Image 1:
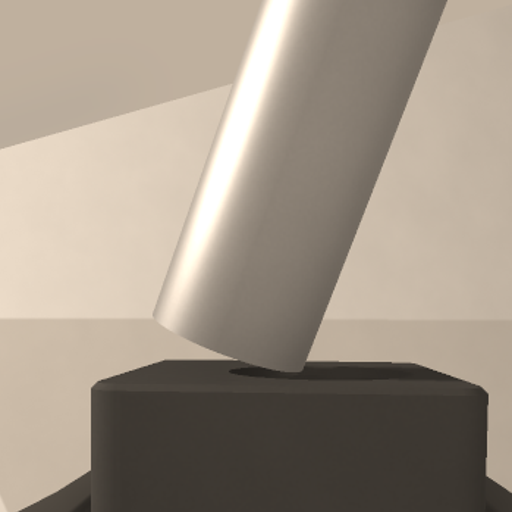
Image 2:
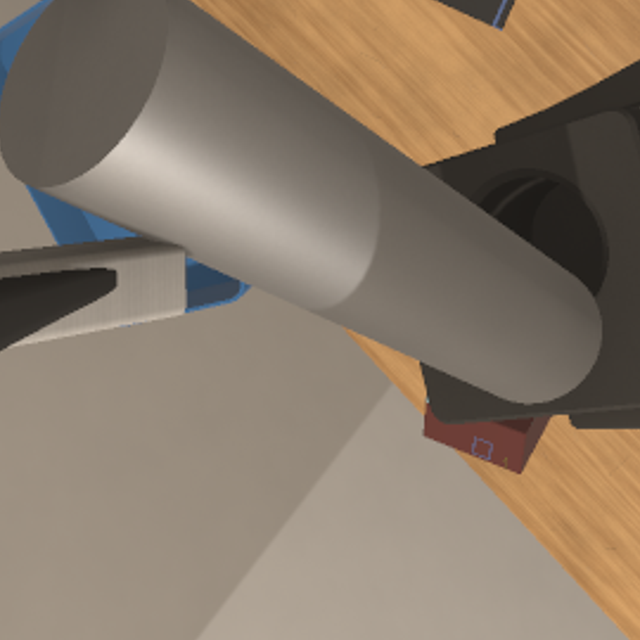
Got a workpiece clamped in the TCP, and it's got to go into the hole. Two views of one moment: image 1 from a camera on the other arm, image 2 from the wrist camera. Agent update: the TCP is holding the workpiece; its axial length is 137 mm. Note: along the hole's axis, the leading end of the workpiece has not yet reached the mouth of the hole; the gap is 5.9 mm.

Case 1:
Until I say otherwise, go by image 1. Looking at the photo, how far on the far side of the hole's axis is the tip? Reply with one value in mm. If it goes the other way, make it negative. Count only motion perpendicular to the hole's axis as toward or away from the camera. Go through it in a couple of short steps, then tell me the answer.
Image 1: tip at (229, 340), hole at (320, 372)
Image 2: tip at (528, 331), hole at (527, 247)
Let g be the gap along the axis, d the offset away from image 1's camera, and s the offset to the right in image 1
s ≈ -18.2 mm
In image 1 it looks 5.9 mm out along the axis: 1.0 g + 0.08 d + 0.01 s = 5.9
In image 2 it looks 3.1 mm out along the axis: 0.45 g + 0.89 d + 0.09 s = 3.1
Solving: g = 5.9 mm, d = 2.3 mm
Final answer: +2.3
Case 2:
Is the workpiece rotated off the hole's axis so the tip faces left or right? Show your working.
Tip at (229, 340)
50 mm back along its center line: (320, 93)
If it were straight, that would be at (231, 83)
The difference has a component of 89.4 px right
At about 5.23 px/mm, that's 89.4 / 5.23 = 17.1 mm
Its back end leans asin(17.1 / 50) = 20° that way, so its tip points left
Final answer: left
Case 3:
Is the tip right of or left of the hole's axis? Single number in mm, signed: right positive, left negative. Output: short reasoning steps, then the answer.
Tip at (229, 340), hole at (320, 372)
Gap along the axis ≈ 5.9 mm
Pushed straight in, it lands at (228, 370)
Its miss has a component of 91.9 px left
Scale that way ≈ 5.05 px/mm
Offset = 91.9 / 5.05 = 18.2 mm
Final answer: -18.2
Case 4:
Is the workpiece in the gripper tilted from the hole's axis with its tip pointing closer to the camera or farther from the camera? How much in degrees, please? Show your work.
If it were straight, the workpiece would be seen about 88° from end-on
It's seen about 80° from end-on
Its back end leans 88 - 80 = 8° closer to the camera, so its tip points farther from the camera
Final answer: 8° farther
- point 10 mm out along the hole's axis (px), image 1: (321, 320)
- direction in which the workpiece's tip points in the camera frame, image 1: [-0.36, 0.92, 0.16]
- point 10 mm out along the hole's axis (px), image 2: (506, 250)
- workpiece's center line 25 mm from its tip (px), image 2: (477, 302)
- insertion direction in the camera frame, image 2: [0.73, -0.01, 0.69]
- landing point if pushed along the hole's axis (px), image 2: (540, 328)
